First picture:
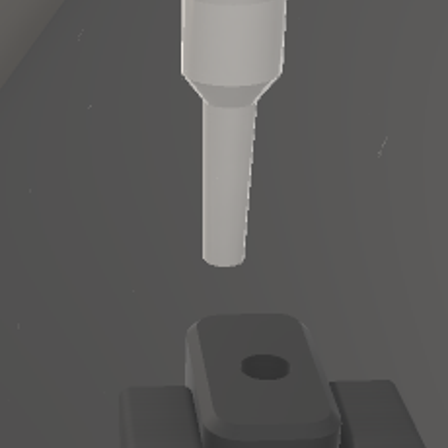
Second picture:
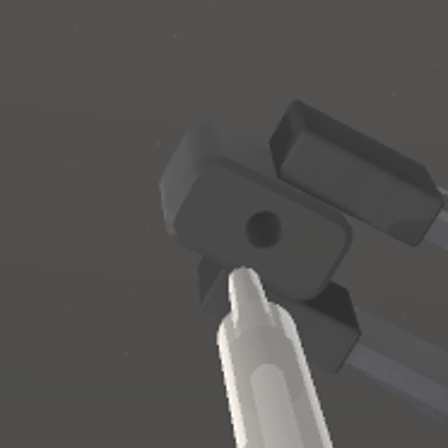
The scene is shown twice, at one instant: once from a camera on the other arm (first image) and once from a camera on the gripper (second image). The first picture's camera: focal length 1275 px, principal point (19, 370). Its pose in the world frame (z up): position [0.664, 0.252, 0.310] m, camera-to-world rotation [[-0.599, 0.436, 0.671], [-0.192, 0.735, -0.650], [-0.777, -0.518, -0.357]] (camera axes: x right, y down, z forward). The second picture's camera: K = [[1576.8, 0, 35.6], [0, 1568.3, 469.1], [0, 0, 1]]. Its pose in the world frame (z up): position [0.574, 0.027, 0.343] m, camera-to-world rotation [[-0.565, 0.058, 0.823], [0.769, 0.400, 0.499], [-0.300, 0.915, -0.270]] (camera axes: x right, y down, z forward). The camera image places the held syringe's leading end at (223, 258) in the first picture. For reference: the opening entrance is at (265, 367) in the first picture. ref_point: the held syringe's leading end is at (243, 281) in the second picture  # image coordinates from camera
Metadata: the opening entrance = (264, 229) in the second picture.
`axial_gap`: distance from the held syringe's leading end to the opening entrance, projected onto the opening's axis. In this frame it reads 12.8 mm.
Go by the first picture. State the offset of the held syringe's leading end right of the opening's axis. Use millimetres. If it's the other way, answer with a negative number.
-5
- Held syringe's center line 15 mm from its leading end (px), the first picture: (229, 125)
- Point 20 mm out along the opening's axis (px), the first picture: (275, 201)
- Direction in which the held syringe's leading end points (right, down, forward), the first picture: [0.05, 0.86, 0.51]
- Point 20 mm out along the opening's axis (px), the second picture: (278, 275)
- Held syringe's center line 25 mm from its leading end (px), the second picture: (260, 349)
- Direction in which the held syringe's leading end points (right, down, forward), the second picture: [0.03, -0.45, 0.89]
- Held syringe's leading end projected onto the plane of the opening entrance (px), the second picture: (236, 252)
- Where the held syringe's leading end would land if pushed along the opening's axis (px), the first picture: (219, 359)
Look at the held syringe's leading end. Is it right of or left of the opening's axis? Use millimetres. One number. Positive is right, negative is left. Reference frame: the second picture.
-5
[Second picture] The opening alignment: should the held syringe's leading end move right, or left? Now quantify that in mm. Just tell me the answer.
5 mm right
